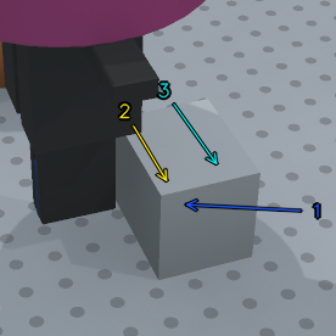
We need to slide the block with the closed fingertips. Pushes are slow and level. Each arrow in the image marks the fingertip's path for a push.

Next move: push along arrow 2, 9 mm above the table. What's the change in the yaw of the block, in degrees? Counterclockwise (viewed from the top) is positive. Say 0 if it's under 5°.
0
